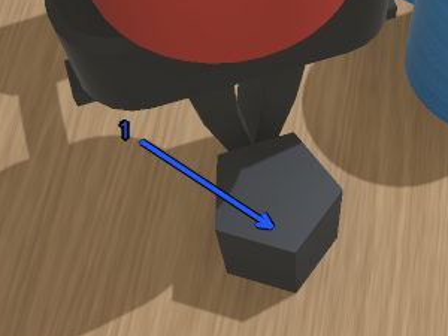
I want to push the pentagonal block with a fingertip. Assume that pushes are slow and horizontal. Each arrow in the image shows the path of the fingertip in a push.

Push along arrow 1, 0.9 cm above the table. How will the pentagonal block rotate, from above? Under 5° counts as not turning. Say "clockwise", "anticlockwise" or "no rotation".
no rotation
